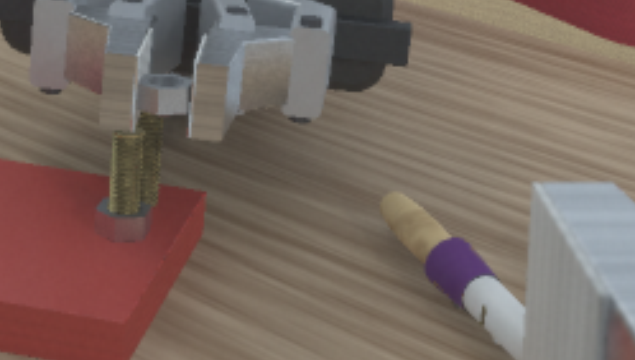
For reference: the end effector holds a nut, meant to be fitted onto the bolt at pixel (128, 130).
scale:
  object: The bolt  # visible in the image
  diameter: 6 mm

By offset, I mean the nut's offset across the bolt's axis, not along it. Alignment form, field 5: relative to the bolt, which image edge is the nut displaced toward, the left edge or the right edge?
Right edge
